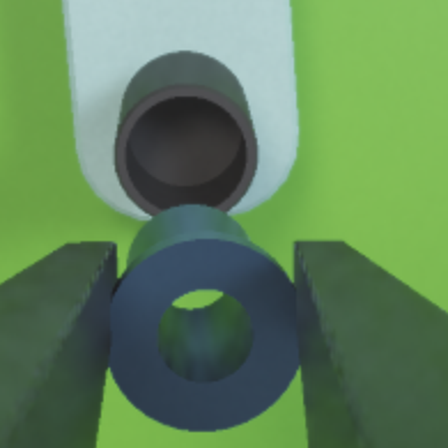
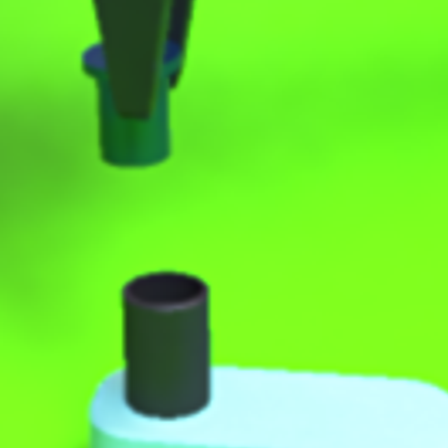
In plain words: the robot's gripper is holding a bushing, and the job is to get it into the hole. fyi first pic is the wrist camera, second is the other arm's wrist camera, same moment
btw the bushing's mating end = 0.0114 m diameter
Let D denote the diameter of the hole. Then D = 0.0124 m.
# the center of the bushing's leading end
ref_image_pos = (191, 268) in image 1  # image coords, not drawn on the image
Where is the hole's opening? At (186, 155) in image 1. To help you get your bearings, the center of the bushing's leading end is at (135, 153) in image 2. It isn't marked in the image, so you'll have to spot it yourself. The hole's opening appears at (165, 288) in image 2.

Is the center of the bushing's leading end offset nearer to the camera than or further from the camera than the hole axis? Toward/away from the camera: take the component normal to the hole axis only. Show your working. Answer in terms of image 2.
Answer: Image 2: leading end at (135, 153), hole at (165, 288)
Image 1: leading end at (191, 268), hole at (186, 155)
Let g be the gap along the axis, d the offset away from image 2's camera, and s the offset to the right in image 2
s ≈ -4.4 mm
In image 2 it looks 21.4 mm out along the axis: 0.9 g + 0.43 d = 21.4
In image 1 it looks 0.1 mm across the axis (right is positive): -0.97 d - 0.23 s = 0.1
Solving: g = 23.3 mm, d = 0.9 mm
Final answer: Further

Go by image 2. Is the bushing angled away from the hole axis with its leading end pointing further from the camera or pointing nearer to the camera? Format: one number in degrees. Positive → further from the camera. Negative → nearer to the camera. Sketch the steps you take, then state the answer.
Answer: If it were straight, the bushing would be seen about 70° from end-on
It's seen about 67° from end-on
Its rear end leans 70 - 67 = 3° nearer to the camera, so its leading end points further from the camera
Final answer: 3

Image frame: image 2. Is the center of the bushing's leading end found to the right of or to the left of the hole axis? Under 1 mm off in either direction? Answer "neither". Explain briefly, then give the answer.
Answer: Leading end at (135, 153), hole at (165, 288)
Gap along the axis ≈ 23.3 mm
Pushed straight in, it lands at (139, 286)
Its miss has a component of 26.6 px to the left
Scale that way ≈ 6.07 px/mm
Offset = 26.6 / 6.07 = 4.4 mm
Final answer: Left
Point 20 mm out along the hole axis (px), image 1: (188, 207)
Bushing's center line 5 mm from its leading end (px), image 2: (134, 124)
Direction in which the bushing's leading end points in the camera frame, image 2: [0.07, 0.87, 0.49]
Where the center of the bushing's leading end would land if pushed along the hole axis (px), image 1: (188, 198)
